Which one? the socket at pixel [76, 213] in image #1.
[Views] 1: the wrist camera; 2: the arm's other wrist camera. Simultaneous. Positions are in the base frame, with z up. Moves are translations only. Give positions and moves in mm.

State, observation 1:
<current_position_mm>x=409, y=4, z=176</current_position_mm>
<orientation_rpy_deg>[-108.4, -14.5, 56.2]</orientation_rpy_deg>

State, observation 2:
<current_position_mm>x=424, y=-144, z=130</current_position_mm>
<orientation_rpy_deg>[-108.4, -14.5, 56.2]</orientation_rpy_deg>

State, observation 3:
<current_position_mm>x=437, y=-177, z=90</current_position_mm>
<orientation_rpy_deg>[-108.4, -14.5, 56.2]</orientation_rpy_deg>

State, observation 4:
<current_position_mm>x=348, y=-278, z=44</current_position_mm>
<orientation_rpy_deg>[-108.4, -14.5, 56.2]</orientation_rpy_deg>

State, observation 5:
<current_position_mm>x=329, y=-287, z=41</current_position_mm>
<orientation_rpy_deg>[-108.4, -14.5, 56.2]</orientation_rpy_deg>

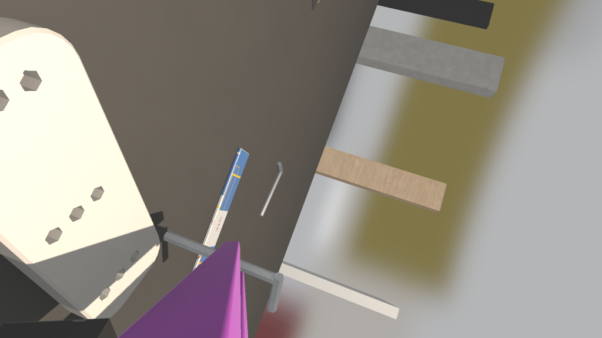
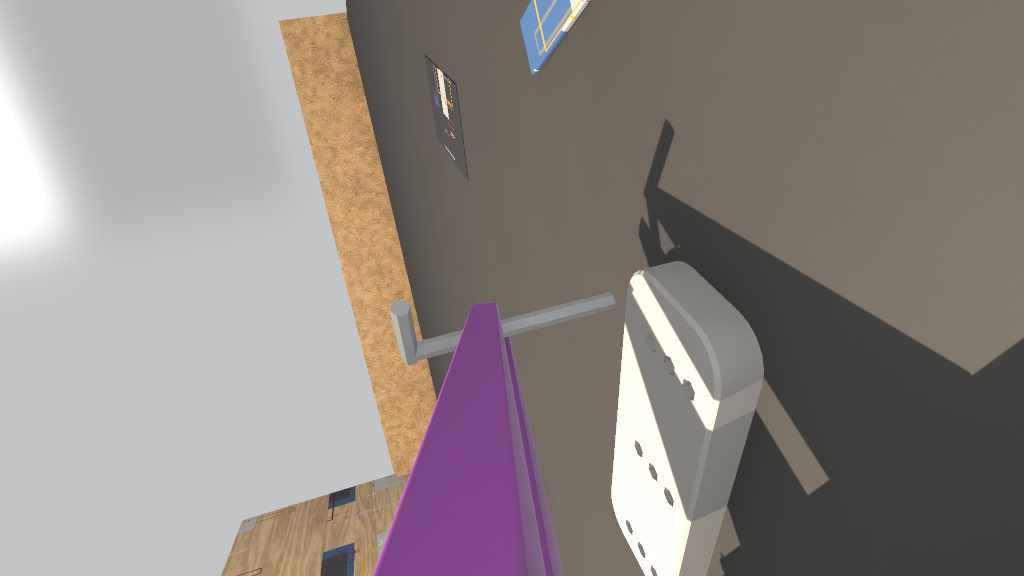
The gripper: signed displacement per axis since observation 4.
x=-19, y=-9, z=-3
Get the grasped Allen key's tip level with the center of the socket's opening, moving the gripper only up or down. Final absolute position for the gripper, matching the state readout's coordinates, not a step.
x=329, y=-287, z=38
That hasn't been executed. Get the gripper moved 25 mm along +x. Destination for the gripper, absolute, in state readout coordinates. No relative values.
x=354, y=-287, z=41
